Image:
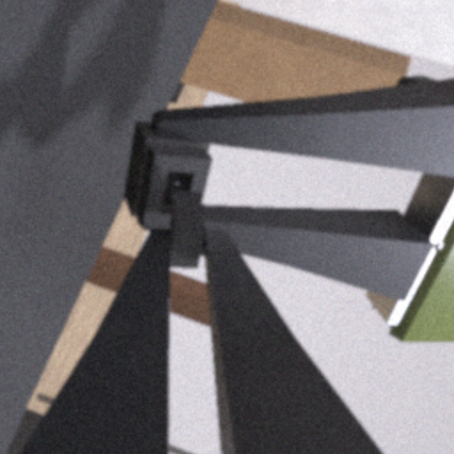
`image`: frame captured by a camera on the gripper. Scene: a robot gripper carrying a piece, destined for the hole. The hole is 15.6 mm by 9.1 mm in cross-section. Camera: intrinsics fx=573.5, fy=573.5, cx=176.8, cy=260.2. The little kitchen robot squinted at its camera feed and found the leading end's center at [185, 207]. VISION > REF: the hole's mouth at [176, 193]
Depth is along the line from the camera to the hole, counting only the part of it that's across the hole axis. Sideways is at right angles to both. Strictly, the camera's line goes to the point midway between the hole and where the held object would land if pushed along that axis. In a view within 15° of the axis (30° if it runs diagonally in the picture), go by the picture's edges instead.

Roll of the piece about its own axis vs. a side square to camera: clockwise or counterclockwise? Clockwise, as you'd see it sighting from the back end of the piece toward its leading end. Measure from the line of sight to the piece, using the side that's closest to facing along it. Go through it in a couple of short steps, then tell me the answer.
Across its leading end, its midline runs from [172, 206] to [198, 208]
Square to the camera, that would run from [172, 208] to [198, 207]
So it's rolled about 7° clockwise
Final answer: clockwise
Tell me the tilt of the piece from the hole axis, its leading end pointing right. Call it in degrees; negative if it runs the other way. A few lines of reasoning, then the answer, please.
Leading end at [185, 207]
10 mm back along its center line: [185, 231]
If it were straight, that would be at [194, 224]
The difference has a component of 10.8 px left
At about 3.28 px/mm, that's 10.8 / 3.28 = 3.3 mm
Its back end leans asin(3.3 / 10) = 19° that way, so its leading end points right
Final answer: 19
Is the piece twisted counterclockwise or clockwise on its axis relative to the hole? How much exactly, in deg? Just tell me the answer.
counterclockwise, 8 degrees
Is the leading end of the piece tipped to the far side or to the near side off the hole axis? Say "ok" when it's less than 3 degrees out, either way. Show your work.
Leading end at [185, 207]
10 mm back along its center line: [185, 231]
If it were straight, that would be at [194, 224]
The difference has a component of 3.4 px to the far side
At about 2.64 px/mm, that's 3.4 / 2.64 = 1.3 mm
Its back end leans asin(1.3 / 10) = 7° that way, so its leading end points to the near side
Final answer: near side
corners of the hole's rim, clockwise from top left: [167, 171], [194, 172], [185, 215], [159, 214]
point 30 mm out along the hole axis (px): [204, 244]
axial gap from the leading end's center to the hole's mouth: 6.5 mm
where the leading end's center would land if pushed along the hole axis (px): [180, 197]
